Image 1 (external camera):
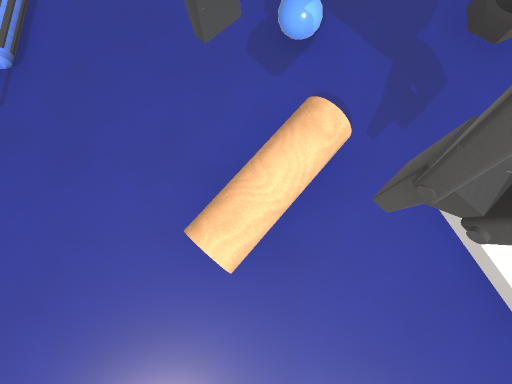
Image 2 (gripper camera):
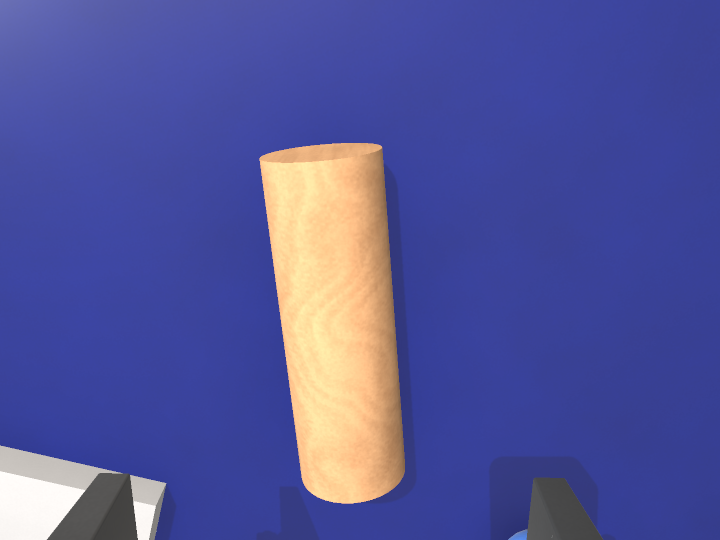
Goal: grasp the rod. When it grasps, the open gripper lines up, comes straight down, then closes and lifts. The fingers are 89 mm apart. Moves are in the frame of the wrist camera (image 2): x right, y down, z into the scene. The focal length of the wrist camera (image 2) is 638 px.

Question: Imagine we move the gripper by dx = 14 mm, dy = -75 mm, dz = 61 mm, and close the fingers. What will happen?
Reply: It's held firmly, and lifts cleanly.

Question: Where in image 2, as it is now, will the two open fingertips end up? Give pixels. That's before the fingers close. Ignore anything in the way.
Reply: (245, 204) and (522, 207)

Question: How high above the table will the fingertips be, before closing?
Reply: 16 mm
